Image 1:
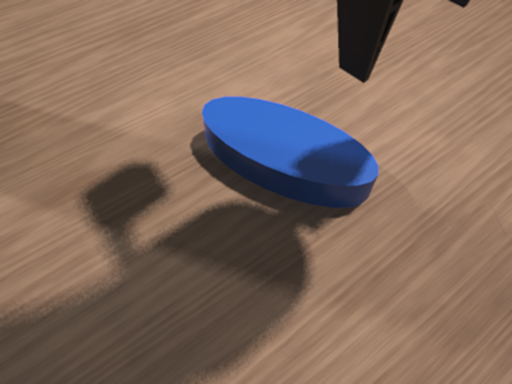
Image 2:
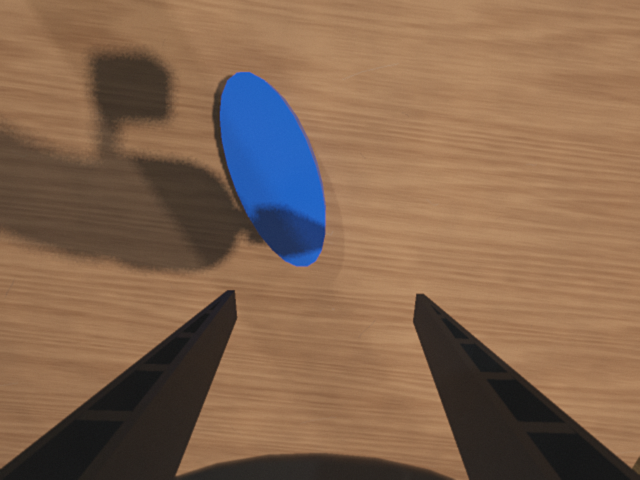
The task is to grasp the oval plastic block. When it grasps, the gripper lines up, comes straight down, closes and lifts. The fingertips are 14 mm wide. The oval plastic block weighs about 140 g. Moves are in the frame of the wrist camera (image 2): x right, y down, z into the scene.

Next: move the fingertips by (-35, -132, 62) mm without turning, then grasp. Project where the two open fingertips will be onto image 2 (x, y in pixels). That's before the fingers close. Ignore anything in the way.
(206, 77) and (330, 78)

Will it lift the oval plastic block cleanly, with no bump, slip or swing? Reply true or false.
false

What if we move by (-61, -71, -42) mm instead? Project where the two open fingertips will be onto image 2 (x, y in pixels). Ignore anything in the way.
(8, 106) and (257, 108)

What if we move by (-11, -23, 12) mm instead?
(219, 252) and (382, 255)

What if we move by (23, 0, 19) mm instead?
(291, 296) and (449, 299)

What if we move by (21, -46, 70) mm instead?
(294, 213) and (414, 215)
